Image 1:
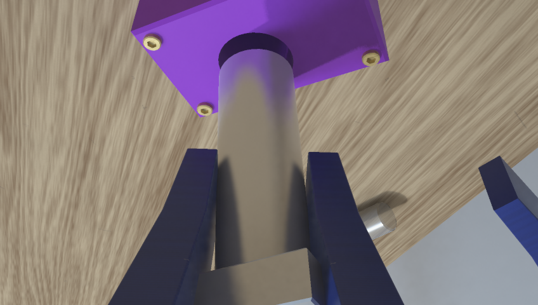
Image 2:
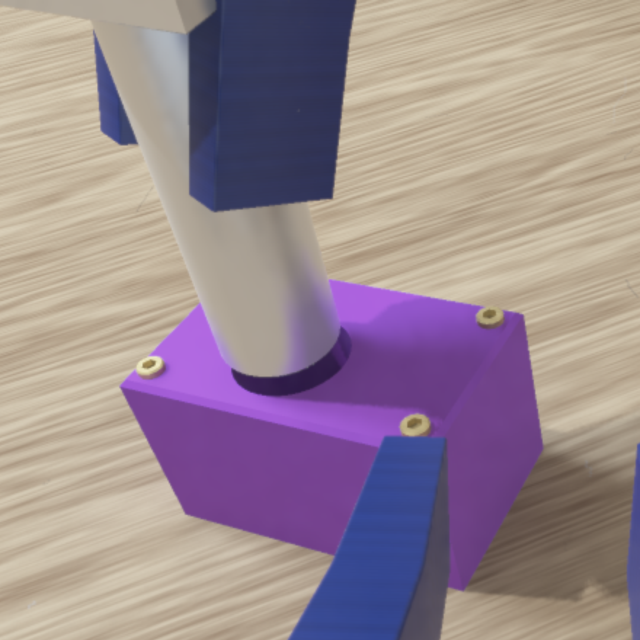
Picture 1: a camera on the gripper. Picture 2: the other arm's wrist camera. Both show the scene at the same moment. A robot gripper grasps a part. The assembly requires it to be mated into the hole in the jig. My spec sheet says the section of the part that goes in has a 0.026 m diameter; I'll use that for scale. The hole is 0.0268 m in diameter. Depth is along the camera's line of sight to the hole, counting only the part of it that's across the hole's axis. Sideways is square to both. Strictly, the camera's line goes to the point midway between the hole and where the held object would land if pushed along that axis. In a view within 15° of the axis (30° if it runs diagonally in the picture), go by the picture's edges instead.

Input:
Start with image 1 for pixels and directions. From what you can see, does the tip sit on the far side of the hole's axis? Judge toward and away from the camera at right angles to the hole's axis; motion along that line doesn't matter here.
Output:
Yes
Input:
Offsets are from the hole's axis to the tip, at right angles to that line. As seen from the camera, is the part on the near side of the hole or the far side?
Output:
far
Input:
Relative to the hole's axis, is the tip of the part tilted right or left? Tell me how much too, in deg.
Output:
Left, 3°
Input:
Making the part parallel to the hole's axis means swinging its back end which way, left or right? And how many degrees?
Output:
Left, 3°
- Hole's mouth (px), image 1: (255, 62)
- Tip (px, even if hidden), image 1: (256, 73)
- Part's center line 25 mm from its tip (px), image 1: (258, 127)
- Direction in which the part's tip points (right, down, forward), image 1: [-0.04, -0.79, 0.62]
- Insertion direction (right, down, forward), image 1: [0.01, -0.79, 0.62]
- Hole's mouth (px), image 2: (291, 355)
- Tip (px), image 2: (282, 341)
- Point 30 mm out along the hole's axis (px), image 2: (251, 241)
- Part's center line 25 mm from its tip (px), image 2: (251, 248)
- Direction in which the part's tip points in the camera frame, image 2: [0.06, 0.67, 0.74]
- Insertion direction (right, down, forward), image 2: [0.10, 0.70, 0.70]
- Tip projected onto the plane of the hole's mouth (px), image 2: (288, 358)
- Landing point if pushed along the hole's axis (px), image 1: (256, 64)
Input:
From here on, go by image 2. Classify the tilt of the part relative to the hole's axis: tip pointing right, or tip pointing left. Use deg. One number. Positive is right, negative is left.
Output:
-1
